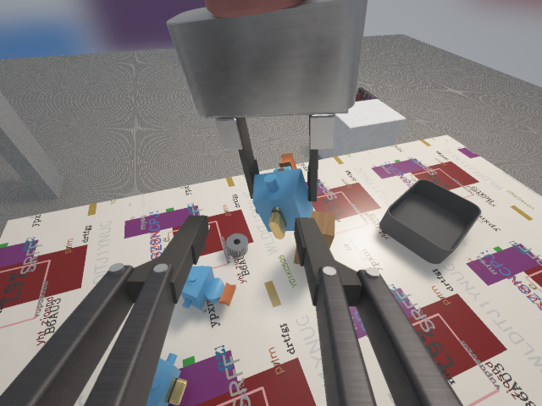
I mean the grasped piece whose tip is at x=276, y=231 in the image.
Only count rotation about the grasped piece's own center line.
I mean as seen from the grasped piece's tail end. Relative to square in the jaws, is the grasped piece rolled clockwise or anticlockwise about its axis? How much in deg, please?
clockwise, 11°
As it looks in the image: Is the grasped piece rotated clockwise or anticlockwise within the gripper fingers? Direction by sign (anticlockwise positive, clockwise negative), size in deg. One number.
+11
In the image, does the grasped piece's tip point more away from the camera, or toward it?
toward
